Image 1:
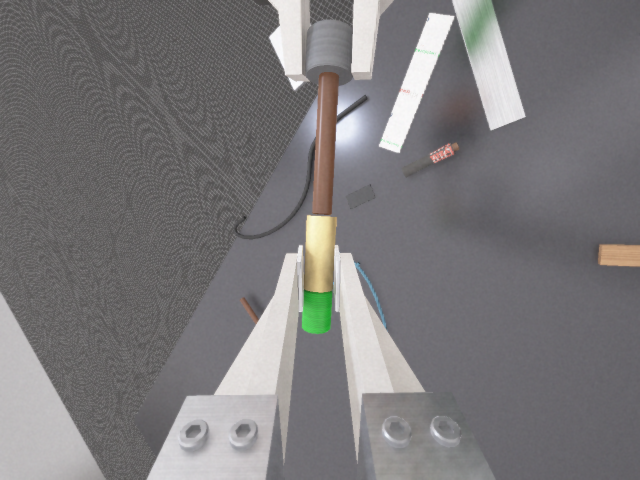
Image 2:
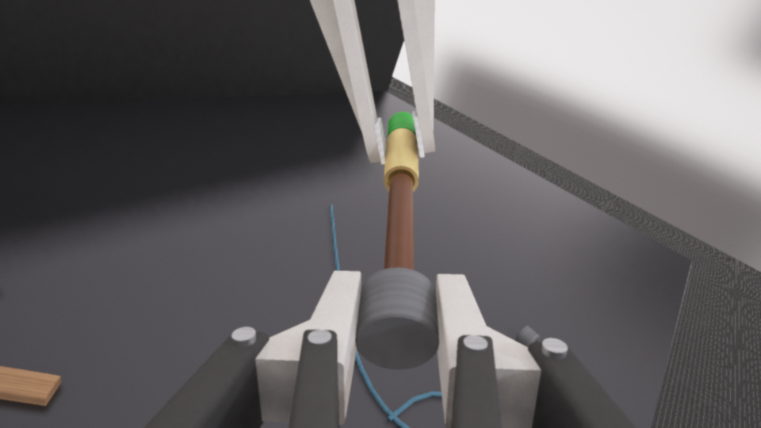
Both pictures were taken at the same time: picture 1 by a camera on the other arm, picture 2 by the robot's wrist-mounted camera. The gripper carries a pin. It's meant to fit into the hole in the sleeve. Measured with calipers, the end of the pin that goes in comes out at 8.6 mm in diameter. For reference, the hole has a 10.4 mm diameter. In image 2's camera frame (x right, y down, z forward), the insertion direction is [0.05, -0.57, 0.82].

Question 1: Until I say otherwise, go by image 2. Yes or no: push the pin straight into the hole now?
Yes. It's lined up and straight, so slide it straight in.
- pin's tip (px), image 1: (321, 214)
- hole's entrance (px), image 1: (321, 216)
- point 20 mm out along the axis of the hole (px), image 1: (324, 170)
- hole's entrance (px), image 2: (401, 181)
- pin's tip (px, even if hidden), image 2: (401, 183)
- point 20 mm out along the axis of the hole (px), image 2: (400, 211)
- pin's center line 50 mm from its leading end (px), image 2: (398, 274)
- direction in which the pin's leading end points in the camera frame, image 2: [0.05, -0.57, 0.82]
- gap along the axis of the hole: 0.08 cm
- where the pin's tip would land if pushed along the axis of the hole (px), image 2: (401, 181)
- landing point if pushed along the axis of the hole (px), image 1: (321, 216)
